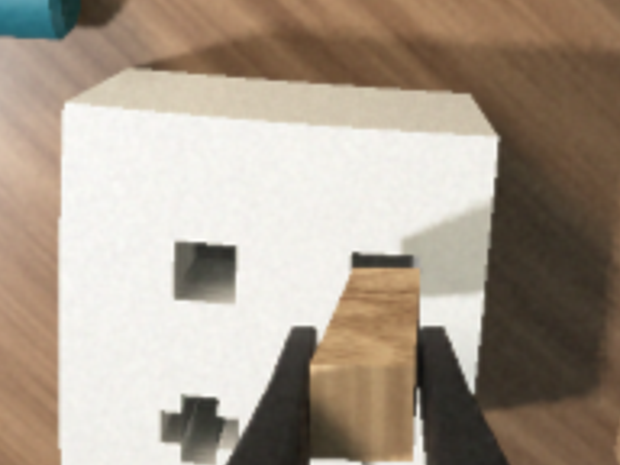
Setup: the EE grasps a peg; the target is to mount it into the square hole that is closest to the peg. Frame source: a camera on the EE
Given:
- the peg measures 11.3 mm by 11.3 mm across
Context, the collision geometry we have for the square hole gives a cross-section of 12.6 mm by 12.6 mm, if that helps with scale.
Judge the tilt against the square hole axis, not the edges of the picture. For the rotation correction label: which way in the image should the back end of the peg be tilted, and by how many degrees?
Right, 3°
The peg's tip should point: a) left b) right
a
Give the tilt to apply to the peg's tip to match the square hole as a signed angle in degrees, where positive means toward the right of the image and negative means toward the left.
-3°
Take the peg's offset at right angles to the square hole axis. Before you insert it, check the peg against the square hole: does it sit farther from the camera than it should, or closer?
Closer
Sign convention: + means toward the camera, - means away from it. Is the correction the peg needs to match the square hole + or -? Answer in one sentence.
The correction is -.
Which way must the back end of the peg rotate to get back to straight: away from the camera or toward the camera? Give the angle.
Away from the camera, 8°
